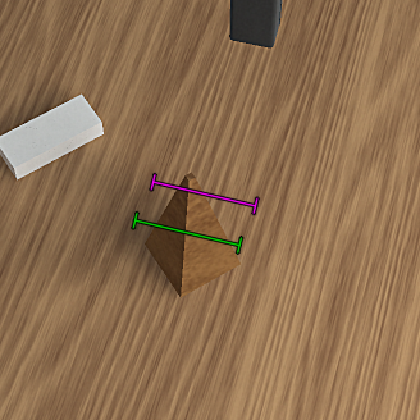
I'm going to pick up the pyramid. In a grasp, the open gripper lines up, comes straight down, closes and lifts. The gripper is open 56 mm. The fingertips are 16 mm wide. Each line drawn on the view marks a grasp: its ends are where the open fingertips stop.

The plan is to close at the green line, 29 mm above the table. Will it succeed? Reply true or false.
true
